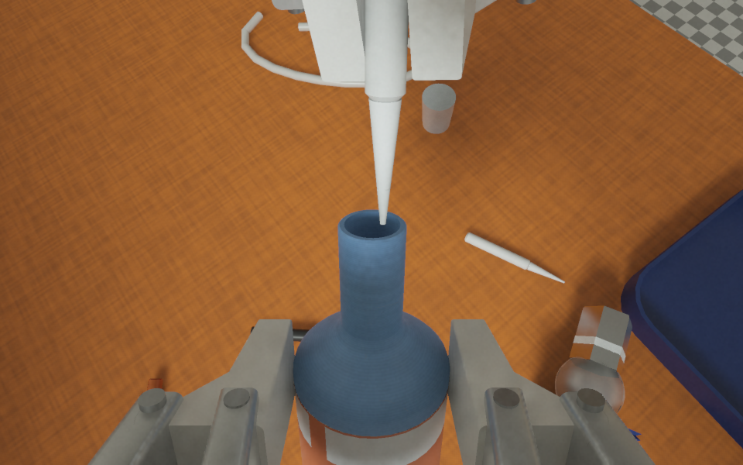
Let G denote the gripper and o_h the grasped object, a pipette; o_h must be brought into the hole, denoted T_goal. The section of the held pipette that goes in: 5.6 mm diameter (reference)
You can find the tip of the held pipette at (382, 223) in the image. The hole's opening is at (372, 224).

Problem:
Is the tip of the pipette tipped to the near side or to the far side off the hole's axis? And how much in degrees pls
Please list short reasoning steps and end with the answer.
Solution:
If it were straight, the pipette would be seen about 62° from end-on
It's seen about 62° from end-on
Its back end leans 62 - 62 = 0°
So: 0°
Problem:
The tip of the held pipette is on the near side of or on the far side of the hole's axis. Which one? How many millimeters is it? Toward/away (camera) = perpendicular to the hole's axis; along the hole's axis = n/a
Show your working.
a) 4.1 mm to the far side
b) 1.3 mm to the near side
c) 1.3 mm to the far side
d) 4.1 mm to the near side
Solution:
Tip at (382, 223), hole at (372, 224)
Gap along the axis ≈ 2.3 mm
Pushed straight in, it lands at (382, 233)
Its miss has a component of 9.8 px to the near side
Scale that way ≈ 2.41 px/mm
Offset = 9.8 / 2.41 = 4.1 mm
So: d
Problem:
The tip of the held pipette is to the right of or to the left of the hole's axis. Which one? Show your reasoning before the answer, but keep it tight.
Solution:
Tip at (382, 223), hole at (372, 224)
Gap along the axis ≈ 2.3 mm
Pushed straight in, it lands at (382, 233)
Its miss has a component of 10.6 px right
Scale that way ≈ 5.0 px/mm
Offset = 10.6 / 5.0 = 2.1 mm
So: Right
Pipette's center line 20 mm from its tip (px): (384, 121)
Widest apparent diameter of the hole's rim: 56 px
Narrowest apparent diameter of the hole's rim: 26 px
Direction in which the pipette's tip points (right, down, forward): [0.00, 0.87, 0.49]
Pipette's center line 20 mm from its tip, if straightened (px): (384, 121)
